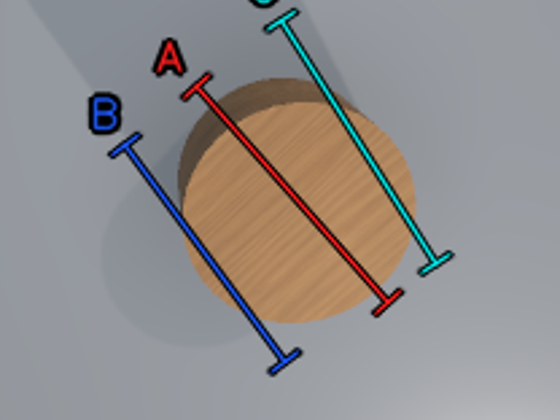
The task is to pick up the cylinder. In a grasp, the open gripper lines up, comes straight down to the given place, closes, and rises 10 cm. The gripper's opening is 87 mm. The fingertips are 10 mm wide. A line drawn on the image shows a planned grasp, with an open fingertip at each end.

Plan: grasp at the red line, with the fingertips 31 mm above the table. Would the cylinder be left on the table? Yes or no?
No
